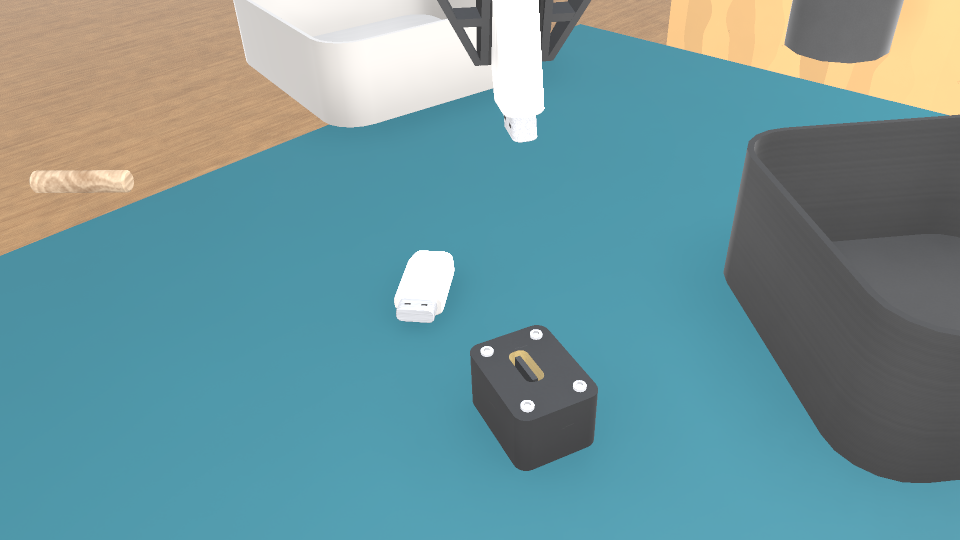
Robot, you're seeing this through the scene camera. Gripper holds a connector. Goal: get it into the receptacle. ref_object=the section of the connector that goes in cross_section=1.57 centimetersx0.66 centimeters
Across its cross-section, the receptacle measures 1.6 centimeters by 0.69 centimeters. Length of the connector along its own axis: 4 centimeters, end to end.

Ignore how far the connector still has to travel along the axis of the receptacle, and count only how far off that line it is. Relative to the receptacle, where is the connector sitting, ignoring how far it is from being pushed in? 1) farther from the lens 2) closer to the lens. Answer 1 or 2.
2
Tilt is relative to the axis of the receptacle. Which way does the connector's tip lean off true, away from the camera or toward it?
Toward
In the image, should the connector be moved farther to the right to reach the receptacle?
Yes
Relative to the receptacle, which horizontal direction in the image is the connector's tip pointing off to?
Right
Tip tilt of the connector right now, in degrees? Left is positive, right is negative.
-4°
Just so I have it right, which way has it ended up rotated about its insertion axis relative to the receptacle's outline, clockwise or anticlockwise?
Clockwise
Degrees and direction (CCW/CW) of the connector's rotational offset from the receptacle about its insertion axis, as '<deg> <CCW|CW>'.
16 CW
